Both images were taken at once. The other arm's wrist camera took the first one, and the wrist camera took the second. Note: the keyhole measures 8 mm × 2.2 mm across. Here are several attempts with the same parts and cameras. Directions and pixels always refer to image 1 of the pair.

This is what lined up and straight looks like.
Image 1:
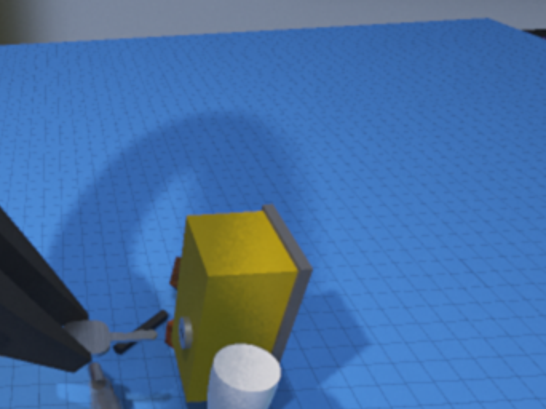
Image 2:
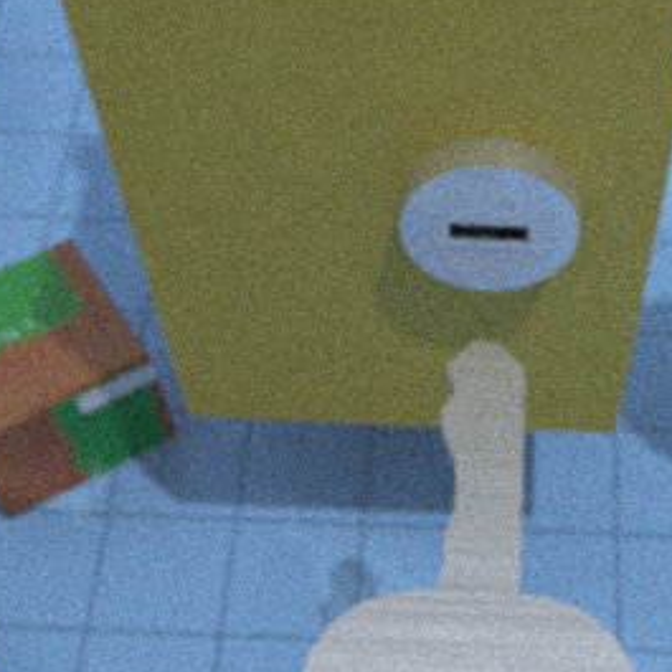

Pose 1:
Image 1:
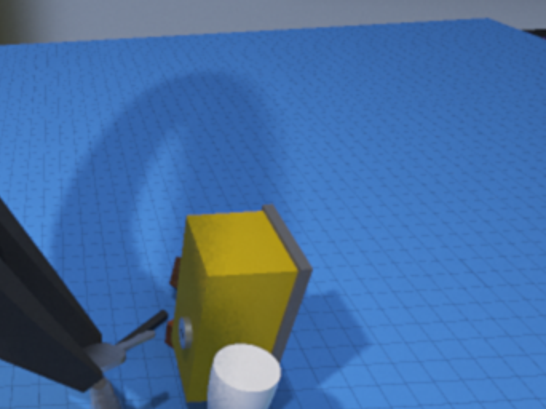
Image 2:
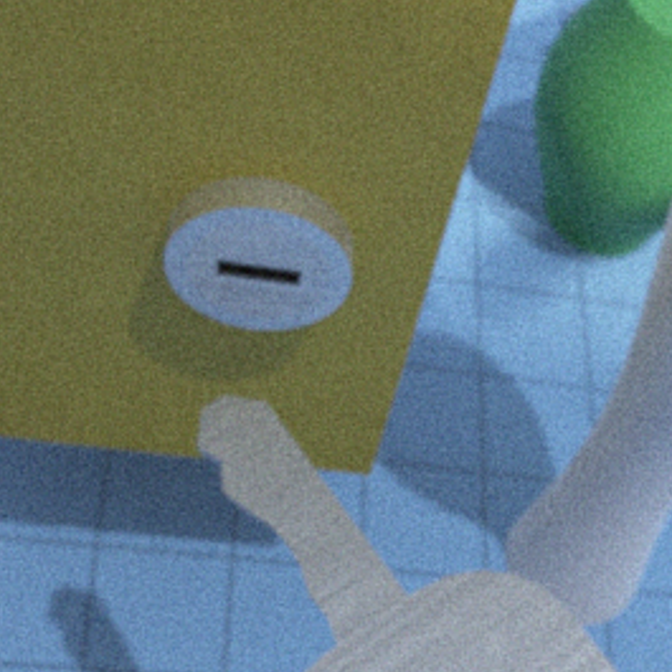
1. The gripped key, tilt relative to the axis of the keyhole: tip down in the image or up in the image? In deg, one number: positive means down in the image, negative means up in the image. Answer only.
-17
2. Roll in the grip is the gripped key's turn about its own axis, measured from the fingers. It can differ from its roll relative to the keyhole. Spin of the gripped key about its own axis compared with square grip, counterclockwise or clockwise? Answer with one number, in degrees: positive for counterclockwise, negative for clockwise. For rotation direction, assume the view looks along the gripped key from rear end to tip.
9
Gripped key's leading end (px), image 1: (153, 332)
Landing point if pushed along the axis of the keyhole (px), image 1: (181, 330)

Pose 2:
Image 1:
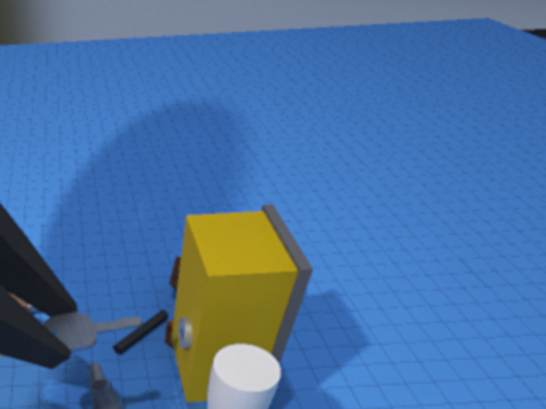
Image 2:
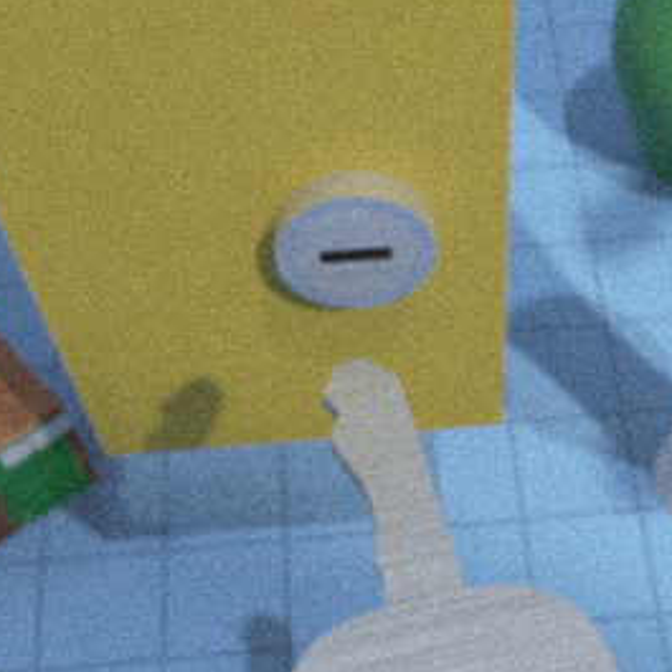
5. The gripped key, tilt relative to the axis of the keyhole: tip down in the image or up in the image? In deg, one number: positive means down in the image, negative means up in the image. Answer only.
-6
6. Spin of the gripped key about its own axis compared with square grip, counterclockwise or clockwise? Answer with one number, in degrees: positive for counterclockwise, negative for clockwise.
0
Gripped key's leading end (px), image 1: (141, 320)
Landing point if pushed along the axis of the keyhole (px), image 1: (183, 317)
